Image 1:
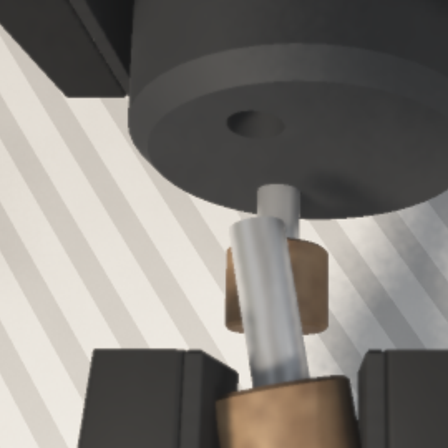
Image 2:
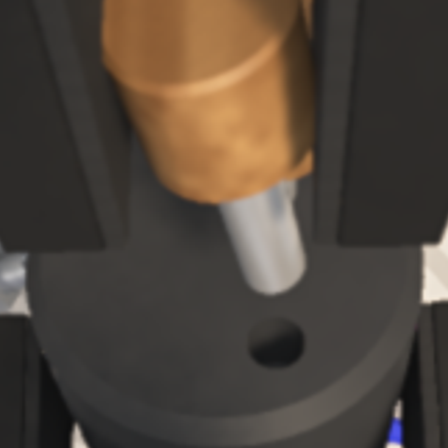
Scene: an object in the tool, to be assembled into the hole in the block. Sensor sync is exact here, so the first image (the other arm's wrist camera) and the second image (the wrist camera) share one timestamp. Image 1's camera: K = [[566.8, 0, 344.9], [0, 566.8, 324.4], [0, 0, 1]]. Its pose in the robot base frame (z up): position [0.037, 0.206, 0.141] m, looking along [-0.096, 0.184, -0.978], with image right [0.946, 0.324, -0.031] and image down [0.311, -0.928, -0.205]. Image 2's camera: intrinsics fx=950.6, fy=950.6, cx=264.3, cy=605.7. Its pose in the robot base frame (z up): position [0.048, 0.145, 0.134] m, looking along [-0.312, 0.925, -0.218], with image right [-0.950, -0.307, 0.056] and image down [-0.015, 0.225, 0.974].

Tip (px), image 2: [273, 265]
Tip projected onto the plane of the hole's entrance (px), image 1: [258, 132]
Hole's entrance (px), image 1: [255, 125]
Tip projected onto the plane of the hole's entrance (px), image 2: [275, 329]

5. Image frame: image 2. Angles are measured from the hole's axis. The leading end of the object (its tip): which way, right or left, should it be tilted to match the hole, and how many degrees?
Left, 10°

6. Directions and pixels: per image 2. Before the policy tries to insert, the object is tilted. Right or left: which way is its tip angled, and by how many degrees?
Right, 10 degrees
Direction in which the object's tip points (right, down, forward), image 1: [-0.18, -0.97, 0.14]
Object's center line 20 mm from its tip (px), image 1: [284, 402]
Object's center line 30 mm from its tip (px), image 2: [194, 3]
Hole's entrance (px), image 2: [276, 342]

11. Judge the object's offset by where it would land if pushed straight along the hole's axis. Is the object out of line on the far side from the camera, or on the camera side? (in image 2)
On the far side from the camera, 1.7 mm.
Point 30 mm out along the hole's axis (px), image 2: [272, 137]
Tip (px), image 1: [256, 226]
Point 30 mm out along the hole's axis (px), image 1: [249, 392]
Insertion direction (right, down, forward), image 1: [0.00, -0.99, 0.14]
